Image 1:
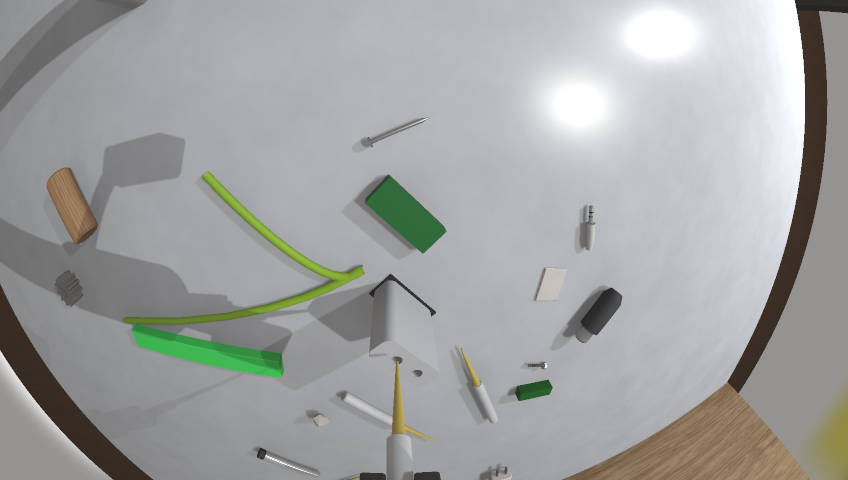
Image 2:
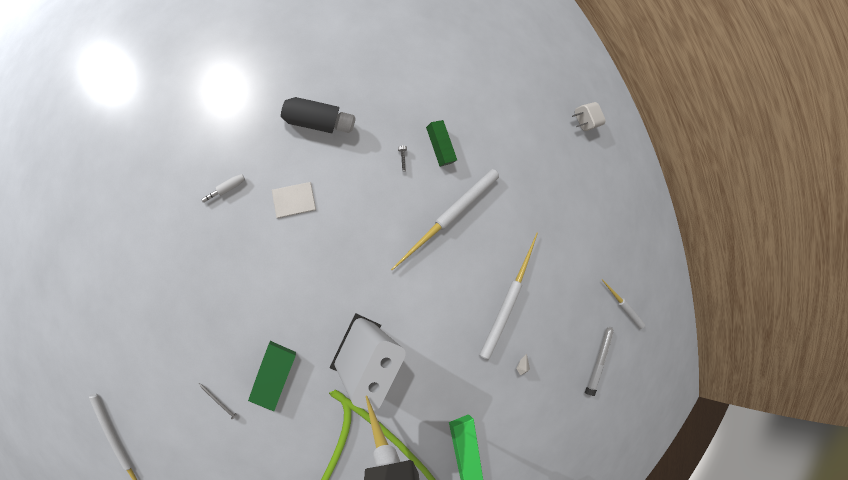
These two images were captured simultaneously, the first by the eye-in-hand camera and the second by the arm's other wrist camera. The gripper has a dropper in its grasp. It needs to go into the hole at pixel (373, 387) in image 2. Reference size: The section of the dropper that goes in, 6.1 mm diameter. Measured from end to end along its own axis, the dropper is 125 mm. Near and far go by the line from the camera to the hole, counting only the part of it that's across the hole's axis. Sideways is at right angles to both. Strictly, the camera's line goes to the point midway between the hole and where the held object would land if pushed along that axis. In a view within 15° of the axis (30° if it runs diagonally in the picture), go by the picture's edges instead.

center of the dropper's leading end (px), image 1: (397, 361)
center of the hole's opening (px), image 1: (396, 360)
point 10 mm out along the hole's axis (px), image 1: (396, 373)
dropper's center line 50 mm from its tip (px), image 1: (398, 436)
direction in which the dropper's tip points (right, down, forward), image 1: [-0.08, -0.32, 0.94]
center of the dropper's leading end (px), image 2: (366, 396)
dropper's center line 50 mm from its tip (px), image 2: (383, 450)
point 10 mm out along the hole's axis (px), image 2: (378, 394)
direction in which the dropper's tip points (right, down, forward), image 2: [-0.30, -0.03, 0.95]
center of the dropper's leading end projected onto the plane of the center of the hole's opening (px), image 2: (363, 391)
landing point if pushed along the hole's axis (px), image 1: (397, 352)
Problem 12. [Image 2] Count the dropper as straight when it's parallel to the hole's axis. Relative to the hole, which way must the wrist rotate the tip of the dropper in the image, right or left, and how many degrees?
Left, 7 degrees
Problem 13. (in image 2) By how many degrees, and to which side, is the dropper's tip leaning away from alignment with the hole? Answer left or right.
7 degrees, right
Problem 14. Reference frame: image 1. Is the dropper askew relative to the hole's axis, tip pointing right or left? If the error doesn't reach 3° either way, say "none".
none
